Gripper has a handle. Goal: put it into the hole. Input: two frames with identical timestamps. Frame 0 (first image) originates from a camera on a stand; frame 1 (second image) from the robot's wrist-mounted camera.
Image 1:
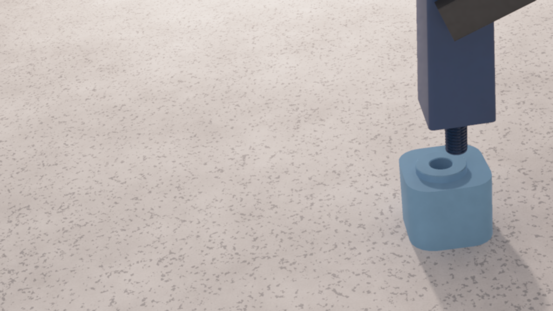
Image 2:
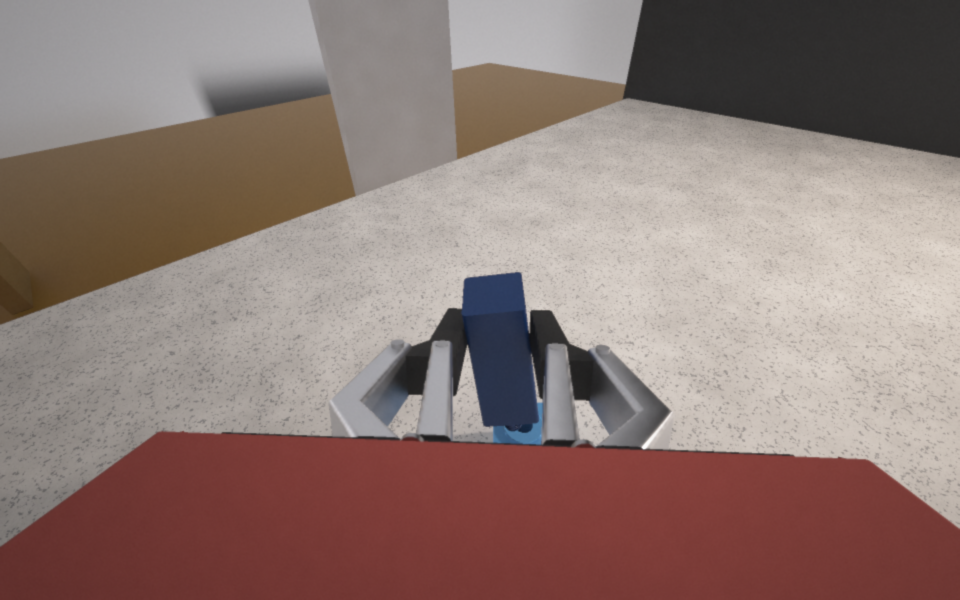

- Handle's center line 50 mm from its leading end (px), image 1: (454, 50)
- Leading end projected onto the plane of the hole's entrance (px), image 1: (457, 169)
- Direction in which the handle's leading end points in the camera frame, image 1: [0.14, 0.81, 0.57]
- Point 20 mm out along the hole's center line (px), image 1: (439, 124)
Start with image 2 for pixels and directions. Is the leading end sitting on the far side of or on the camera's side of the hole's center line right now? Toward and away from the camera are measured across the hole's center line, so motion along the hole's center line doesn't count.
Camera's side
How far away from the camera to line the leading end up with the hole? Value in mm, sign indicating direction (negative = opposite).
6.8
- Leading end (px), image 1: (456, 149)
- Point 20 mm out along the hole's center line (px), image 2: (525, 404)
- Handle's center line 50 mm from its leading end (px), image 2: (504, 365)
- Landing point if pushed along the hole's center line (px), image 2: (512, 433)
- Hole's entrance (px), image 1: (440, 163)
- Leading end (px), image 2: (513, 424)
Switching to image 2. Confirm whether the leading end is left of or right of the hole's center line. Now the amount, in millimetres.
Left, 6.0 mm
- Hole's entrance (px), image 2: (523, 424)
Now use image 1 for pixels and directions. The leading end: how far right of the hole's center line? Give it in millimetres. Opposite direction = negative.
7.1
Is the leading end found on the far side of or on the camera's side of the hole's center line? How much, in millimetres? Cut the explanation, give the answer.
Camera's side, 5.7 mm
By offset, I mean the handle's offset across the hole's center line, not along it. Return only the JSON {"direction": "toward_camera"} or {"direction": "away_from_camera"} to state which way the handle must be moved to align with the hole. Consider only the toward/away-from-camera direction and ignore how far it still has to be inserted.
{"direction": "away_from_camera"}
